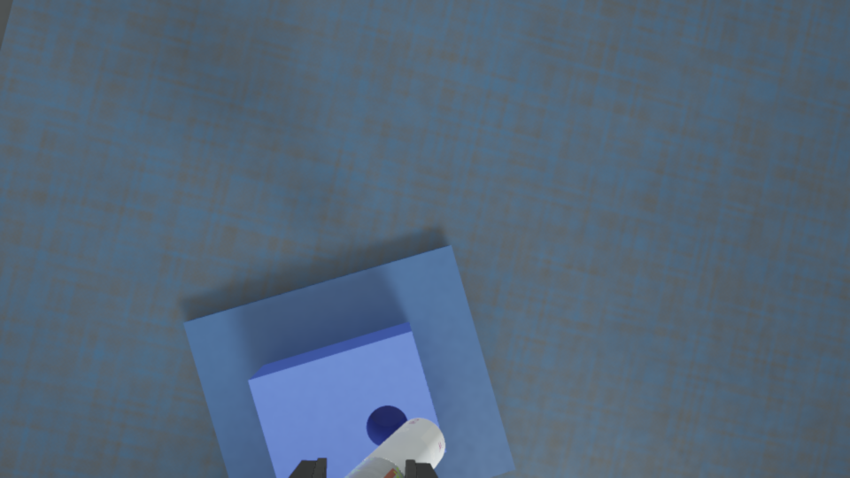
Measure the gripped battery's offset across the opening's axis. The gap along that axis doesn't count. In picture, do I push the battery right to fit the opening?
No
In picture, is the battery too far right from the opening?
Yes
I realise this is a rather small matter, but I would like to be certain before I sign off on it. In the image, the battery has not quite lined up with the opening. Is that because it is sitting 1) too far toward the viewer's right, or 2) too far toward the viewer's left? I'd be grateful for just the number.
1
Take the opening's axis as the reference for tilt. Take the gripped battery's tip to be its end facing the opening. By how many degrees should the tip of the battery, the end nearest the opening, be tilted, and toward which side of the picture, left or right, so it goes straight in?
21° to the left
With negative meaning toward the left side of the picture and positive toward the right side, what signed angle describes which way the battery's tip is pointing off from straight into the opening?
+21°
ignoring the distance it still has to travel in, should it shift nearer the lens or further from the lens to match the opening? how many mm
further from the lens, 6.3 mm
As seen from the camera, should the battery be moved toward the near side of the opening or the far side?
far
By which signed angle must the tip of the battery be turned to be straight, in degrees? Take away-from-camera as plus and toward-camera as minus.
-3°
